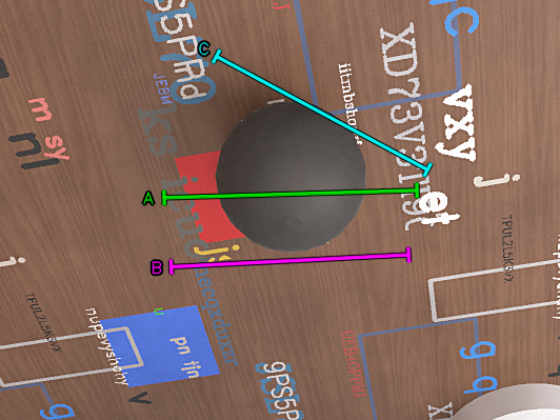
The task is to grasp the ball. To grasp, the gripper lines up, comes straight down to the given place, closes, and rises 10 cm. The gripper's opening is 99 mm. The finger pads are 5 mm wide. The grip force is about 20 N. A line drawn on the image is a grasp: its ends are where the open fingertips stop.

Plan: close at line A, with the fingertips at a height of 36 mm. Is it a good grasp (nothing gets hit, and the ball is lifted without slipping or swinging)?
Yes
